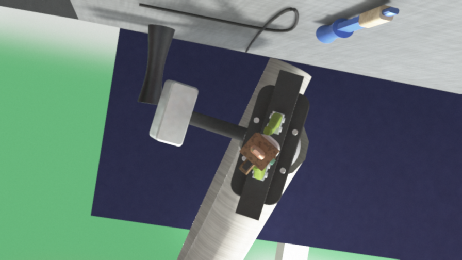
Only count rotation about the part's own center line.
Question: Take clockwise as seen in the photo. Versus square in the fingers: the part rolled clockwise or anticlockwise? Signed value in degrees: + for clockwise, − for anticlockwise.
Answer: 23.7
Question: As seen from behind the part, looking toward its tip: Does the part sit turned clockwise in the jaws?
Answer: no
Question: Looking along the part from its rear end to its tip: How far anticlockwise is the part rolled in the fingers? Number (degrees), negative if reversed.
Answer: 23.7
